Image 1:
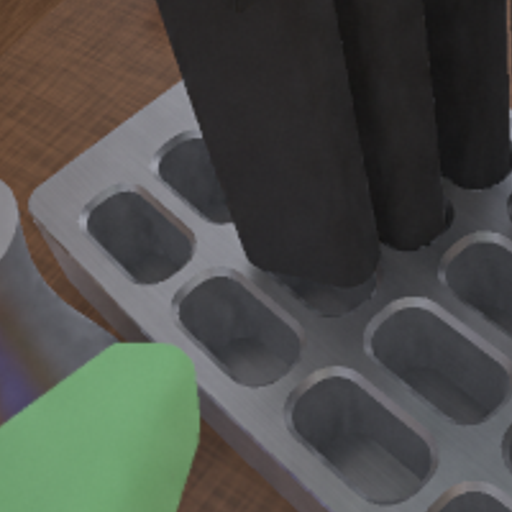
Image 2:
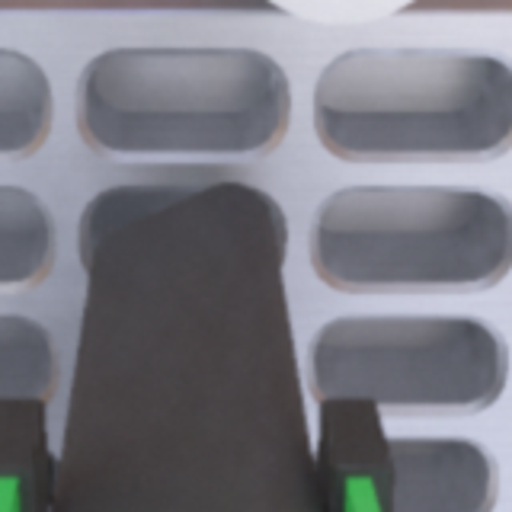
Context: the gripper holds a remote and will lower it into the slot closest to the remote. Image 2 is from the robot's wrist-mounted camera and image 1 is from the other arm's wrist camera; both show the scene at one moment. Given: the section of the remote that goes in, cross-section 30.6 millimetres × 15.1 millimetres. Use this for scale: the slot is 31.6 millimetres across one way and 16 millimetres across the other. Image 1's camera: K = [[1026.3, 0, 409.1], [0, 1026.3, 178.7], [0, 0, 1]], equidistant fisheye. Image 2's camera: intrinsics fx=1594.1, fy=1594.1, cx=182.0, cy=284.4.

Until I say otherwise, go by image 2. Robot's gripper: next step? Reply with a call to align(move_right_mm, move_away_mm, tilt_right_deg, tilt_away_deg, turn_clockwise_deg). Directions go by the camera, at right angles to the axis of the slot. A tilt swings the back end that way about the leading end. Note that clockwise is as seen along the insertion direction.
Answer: align(0.0, -0.4, 0, 0, 26)
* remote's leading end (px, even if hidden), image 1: (312, 252)
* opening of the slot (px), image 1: (312, 259)
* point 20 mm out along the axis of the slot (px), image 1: (297, 203)
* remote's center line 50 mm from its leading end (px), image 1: (268, 92)
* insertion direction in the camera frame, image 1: [0.09, 0.64, 0.76]
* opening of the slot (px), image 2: (182, 240)
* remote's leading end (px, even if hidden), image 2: (182, 246)
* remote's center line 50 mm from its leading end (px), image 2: (182, 368)
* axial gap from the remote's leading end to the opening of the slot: 2.2 mm
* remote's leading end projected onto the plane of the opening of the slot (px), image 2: (182, 242)
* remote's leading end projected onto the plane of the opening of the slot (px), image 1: (314, 258)
